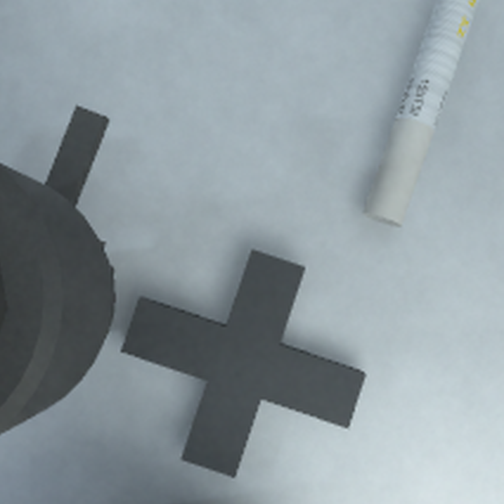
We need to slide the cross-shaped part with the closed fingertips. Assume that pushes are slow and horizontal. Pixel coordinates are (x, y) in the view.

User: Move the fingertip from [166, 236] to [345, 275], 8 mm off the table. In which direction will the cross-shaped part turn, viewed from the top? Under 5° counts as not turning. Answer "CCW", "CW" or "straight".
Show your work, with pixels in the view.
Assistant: In the view, it goes mostly right.
The center of mass is at [243, 361].
The push's line passes above the center of mass.
Pushing right, above the center of mass, turns it clockwise.
Answer: CW
